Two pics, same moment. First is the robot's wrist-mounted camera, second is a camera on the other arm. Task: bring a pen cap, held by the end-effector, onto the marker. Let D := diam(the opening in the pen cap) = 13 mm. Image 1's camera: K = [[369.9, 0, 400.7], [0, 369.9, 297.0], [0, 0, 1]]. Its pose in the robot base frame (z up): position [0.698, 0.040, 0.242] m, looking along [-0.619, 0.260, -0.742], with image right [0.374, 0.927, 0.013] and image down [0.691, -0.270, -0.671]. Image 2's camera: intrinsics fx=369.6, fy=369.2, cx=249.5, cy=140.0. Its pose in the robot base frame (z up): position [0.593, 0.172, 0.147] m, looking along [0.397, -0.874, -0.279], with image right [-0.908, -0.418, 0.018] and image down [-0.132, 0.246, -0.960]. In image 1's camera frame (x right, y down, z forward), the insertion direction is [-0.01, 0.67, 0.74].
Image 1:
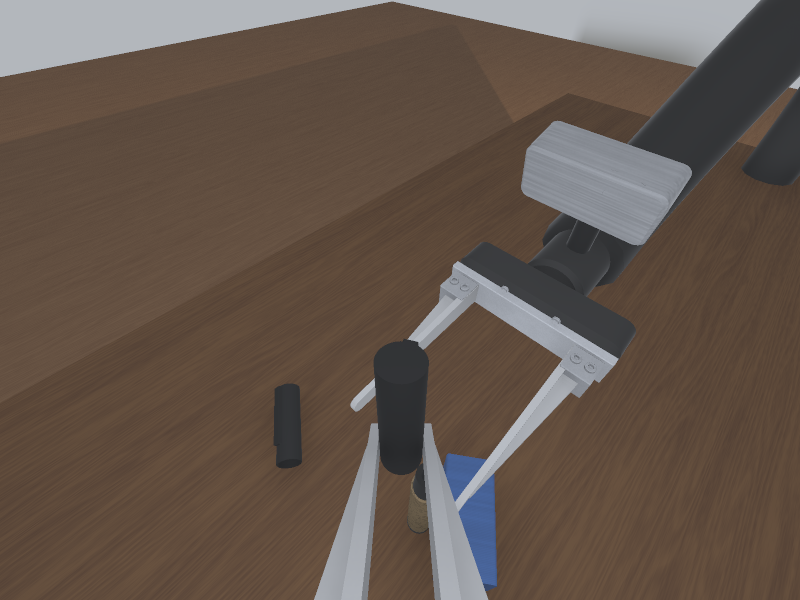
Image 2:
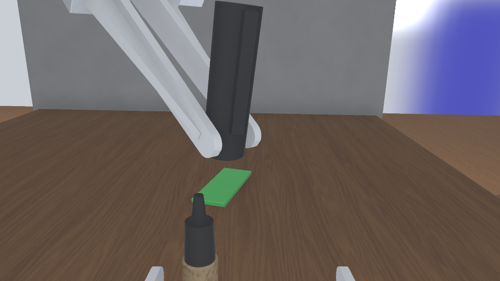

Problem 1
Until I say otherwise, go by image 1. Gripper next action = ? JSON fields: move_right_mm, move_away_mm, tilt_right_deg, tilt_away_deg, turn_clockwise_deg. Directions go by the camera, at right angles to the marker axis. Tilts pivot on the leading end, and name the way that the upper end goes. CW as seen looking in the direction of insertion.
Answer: {"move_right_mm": 11.2, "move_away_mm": 1.8, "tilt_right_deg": 2, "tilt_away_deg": -8, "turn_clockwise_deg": 0}
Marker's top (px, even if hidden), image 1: x=430, y=466
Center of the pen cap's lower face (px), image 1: x=401, y=454
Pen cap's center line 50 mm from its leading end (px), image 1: x=401, y=363
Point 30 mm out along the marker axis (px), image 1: x=436, y=436
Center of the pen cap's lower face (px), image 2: x=223, y=152
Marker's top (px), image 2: x=198, y=195
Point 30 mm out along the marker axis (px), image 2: x=196, y=111
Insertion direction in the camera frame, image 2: [-0.02, 0.96, 0.28]
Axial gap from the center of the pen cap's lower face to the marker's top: 13 mm
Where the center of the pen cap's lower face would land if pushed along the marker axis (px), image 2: x=223, y=186
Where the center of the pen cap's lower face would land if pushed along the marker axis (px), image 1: x=400, y=466
